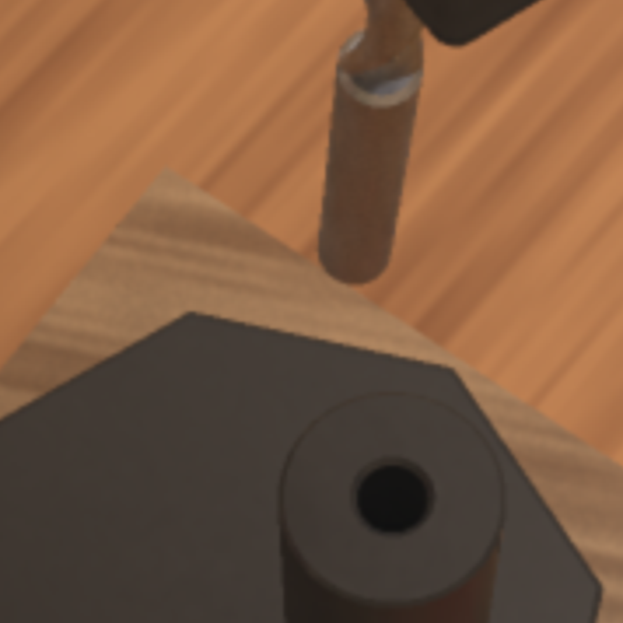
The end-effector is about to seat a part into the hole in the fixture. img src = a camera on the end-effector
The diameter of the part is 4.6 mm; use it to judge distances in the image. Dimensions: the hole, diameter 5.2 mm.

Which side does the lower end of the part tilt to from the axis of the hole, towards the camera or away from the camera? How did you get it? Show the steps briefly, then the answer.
Lower end at (354, 252)
30 mm back along its center line: (380, 68)
If it were straight, that would be at (356, 24)
The difference has a component of 42.1 px towards the camera
At about 17.02 px/mm, that's 42.1 / 17.02 = 2.5 mm
Its top leans asin(2.5 / 30) = 5° that way, so its lower end points away from the camera
Final answer: Away

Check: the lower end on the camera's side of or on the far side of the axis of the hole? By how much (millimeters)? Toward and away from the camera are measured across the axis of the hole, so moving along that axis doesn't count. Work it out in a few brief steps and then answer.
Lower end at (354, 252), hole at (392, 496)
Gap along the axis ≈ 37.7 mm
Pushed straight in, it lands at (351, 459)
Its miss has a component of 36.1 px away from the camera
Scale that way ≈ 12.98 px/mm
Offset = 36.1 / 12.98 = 2.8 mm
Final answer: 2.8 mm to the far side

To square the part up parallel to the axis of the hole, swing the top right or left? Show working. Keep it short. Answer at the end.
Lower end at (354, 252)
30 mm back along its center line: (380, 68)
If it were straight, that would be at (356, 24)
The difference has a component of 24.7 px right
At about 19.06 px/mm, that's 24.7 / 19.06 = 1.3 mm
Its top leans asin(1.3 / 30) = 2° that way, so its lower end points left
Final answer: Left

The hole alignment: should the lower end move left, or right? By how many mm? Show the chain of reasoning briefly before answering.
Lower end at (354, 252), hole at (392, 496)
Gap along the axis ≈ 37.7 mm
Pushed straight in, it lands at (351, 459)
Its miss has a component of 41.6 px left
Scale that way ≈ 13.75 px/mm
Offset = 41.6 / 13.75 = 3.0 mm
Final answer: 3.0 mm right
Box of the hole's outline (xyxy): [356, 463, 428, 530]
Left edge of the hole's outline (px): (356, 495)
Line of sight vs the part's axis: 19 degrees
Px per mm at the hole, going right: 13.8
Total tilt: 5 degrees
